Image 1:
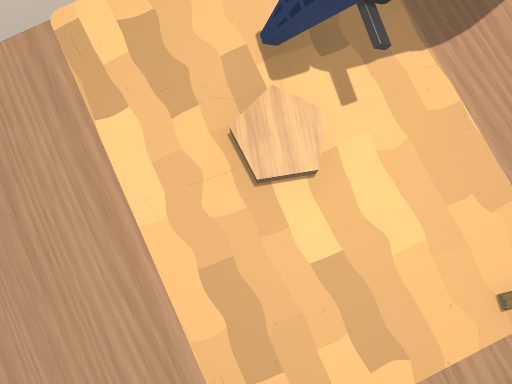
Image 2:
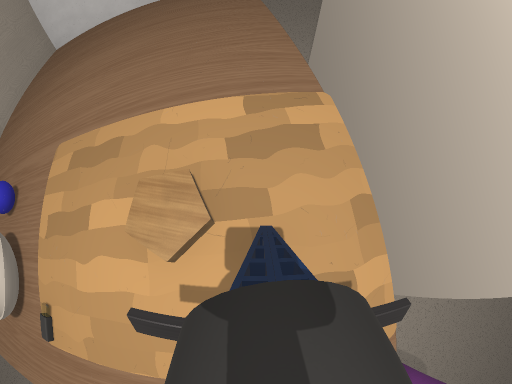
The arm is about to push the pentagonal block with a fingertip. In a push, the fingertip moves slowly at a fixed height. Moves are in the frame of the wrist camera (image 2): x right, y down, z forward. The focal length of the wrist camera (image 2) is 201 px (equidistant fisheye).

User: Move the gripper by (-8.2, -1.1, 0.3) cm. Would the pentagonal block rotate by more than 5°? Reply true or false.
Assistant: false

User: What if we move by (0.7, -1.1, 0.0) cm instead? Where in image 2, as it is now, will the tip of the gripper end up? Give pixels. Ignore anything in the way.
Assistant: (274, 221)
